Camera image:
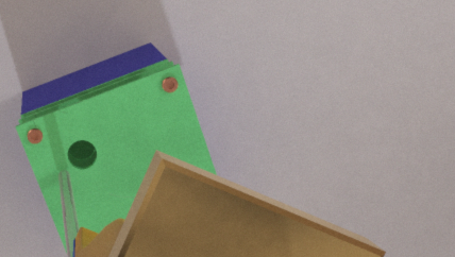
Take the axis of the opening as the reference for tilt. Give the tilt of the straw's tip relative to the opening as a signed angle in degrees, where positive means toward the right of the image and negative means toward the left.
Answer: -2°
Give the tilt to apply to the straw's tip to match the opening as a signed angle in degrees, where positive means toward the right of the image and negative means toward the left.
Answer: +2°
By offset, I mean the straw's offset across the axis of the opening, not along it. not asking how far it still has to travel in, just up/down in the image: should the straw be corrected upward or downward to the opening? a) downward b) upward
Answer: b
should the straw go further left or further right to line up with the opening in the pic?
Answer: further right
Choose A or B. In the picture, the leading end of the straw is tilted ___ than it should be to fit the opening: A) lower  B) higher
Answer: B
